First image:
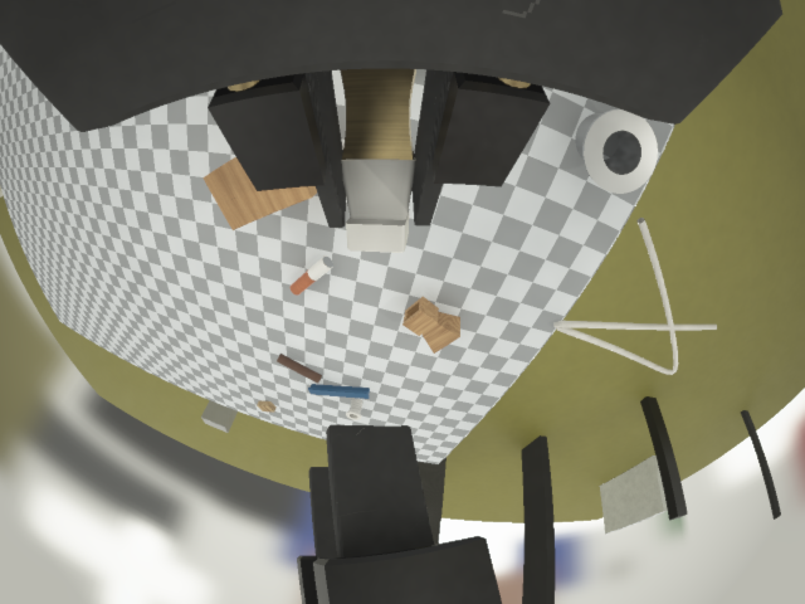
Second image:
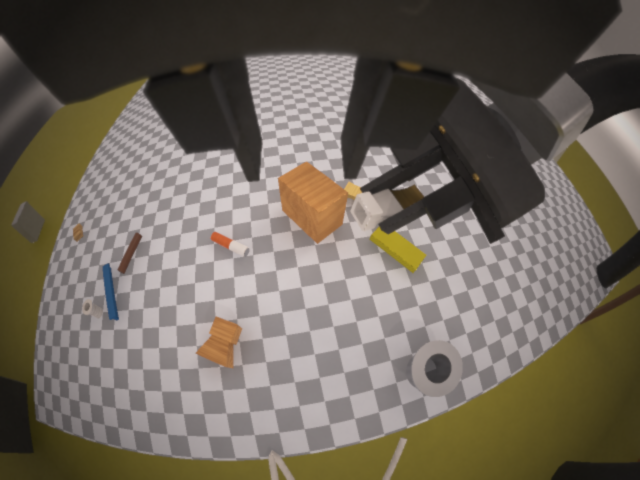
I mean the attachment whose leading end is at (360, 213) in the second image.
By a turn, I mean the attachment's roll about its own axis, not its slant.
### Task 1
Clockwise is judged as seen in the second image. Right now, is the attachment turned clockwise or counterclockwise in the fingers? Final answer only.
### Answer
counterclockwise
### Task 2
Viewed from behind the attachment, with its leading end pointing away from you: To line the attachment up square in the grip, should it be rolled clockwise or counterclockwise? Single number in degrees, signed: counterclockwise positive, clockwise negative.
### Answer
+9.5
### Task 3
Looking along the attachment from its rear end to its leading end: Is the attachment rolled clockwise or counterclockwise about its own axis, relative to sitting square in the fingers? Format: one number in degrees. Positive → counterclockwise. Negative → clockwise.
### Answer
-9.5
